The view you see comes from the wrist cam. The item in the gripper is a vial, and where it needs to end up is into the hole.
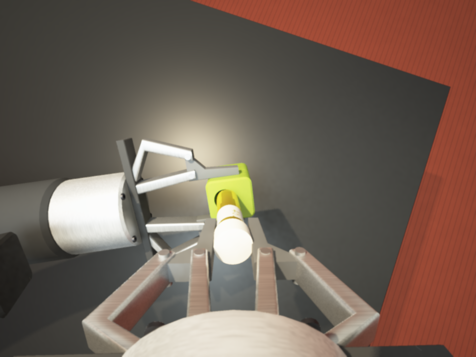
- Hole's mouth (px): [225, 199]
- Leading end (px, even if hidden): [227, 198]
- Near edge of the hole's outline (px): [225, 189]
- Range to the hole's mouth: 18.9 cm
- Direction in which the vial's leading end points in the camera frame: [-0.08, -0.23, 0.97]
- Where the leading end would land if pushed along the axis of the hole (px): [227, 197]
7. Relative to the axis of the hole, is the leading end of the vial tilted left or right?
Left
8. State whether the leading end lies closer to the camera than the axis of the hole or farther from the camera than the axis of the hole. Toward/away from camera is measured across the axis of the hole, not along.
Closer
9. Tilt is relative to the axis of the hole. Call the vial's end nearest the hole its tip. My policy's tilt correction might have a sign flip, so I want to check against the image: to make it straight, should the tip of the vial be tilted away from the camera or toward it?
The tip should be tilted toward the camera.
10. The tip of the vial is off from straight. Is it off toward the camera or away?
away
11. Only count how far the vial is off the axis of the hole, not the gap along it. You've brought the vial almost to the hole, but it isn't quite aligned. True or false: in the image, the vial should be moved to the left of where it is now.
True
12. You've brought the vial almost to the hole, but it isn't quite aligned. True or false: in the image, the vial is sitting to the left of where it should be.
False
